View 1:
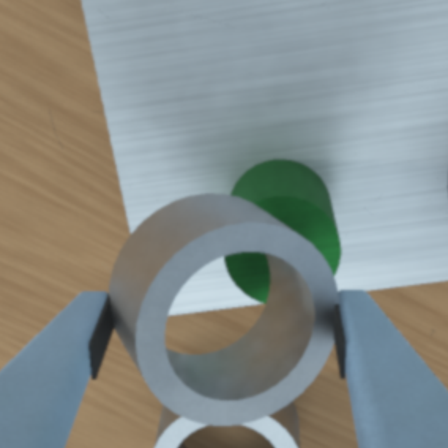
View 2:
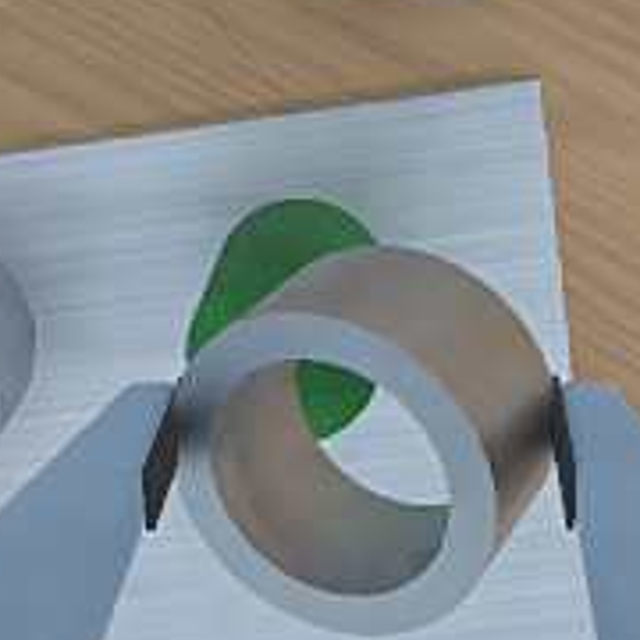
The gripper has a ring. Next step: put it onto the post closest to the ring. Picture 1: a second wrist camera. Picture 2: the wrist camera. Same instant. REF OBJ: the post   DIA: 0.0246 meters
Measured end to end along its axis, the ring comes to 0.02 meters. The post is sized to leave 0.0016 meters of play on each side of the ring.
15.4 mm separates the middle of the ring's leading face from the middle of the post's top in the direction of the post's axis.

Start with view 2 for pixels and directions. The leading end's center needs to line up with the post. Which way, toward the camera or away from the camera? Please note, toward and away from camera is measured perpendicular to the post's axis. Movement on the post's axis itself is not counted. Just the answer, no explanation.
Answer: Away
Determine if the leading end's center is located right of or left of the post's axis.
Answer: Right
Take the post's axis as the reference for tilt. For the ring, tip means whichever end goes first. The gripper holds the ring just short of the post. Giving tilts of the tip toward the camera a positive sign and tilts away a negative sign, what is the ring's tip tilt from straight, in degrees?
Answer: +6°
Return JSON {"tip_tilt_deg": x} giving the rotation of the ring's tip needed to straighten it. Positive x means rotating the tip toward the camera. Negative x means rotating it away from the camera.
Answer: {"tip_tilt_deg": -6}
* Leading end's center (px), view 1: (204, 288)
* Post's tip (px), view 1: (282, 252)
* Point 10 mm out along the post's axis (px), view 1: (283, 271)
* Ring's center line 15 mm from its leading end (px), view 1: (231, 316)
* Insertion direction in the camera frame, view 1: [0.02, -0.41, 0.91]
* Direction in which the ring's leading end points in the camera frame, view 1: [-0.36, -0.34, 0.87]
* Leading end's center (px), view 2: (403, 399)
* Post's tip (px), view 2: (283, 357)
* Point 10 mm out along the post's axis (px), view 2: (275, 390)
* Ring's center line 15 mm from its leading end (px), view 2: (347, 458)
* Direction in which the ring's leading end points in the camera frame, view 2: [0.39, -0.41, 0.82]
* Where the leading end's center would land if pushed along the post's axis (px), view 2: (405, 347)
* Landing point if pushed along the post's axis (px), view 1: (208, 258)
